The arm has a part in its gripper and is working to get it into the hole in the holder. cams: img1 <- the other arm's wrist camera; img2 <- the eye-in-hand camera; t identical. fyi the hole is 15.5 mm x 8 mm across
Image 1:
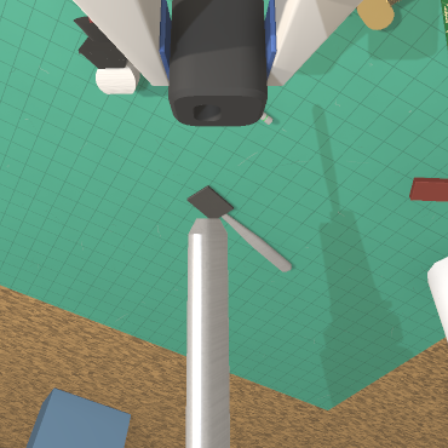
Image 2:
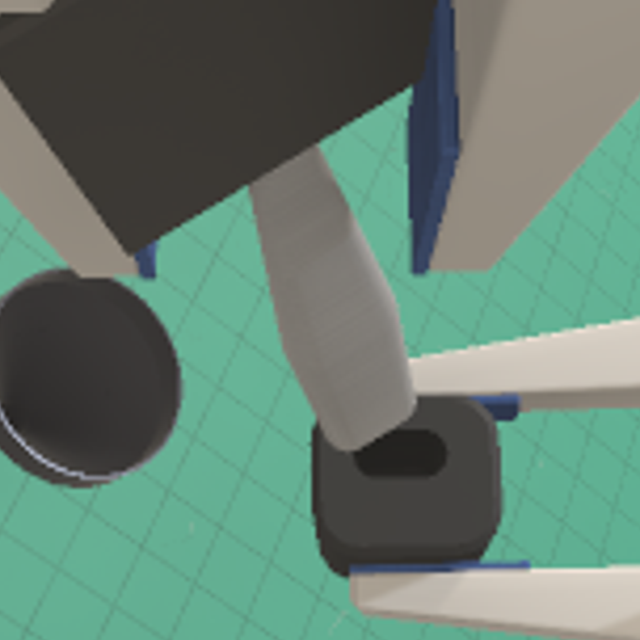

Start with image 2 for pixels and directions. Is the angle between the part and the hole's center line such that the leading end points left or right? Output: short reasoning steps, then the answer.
Leading end at [372, 420]
50 mm back along its center line: [342, 334]
If it were straight, that would be at [375, 330]
The difference has a component of 32.6 px left
At about 8.52 px/mm, that's 32.6 / 8.52 = 3.8 mm
Its rear end leans asin(3.8 / 50) = 4° that way, so its leading end points right
Answer: Right

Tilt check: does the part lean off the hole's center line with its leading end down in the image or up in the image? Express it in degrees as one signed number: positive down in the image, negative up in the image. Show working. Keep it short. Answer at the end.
Leading end at [372, 420]
50 mm back along its center line: [342, 334]
If it were straight, that would be at [375, 330]
The difference has a component of 3.3 px down in the image
At about 8.21 px/mm, that's 3.3 / 8.21 = 0.4 mm
Its rear end leans asin(0.4 / 50) = 0° that way
Answer: 0

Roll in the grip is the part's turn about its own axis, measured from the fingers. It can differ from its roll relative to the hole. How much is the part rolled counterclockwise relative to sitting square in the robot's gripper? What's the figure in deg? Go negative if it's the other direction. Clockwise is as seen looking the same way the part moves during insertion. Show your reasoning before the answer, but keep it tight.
Across its leading end, its midline runs from [347, 435] to [397, 405]
Square in the fingers, that would run from [343, 421] to [401, 419]
So it's rolled about 30° counterclockwise
Answer: 30

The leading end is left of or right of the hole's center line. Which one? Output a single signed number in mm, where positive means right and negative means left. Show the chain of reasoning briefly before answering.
Leading end at [372, 420], hole at [400, 453]
Gap along the axis ≈ 28.8 mm
Pushed straight in, it lands at [371, 457]
Its miss has a component of 29.4 px left
Scale that way ≈ 6.07 px/mm
Offset = 29.4 / 6.07 = 4.8 mm
Answer: -4.8

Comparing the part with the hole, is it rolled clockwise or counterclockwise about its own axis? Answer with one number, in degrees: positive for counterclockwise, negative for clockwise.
30
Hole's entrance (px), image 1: [207, 113]
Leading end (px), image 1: [208, 218]
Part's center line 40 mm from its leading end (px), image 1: [208, 385]
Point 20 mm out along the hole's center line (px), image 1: [206, 183]
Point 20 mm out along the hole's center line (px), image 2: [403, 429]
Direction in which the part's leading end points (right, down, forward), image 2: [0.12, 0.27, 0.95]
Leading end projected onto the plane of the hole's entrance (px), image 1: [209, 118]
